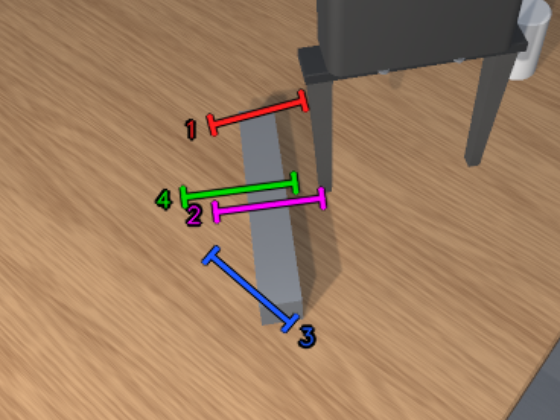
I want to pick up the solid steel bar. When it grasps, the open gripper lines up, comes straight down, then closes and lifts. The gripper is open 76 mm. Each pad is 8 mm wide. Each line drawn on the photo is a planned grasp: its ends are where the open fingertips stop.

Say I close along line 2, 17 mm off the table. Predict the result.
It's held firmly, and lifts cleanly.
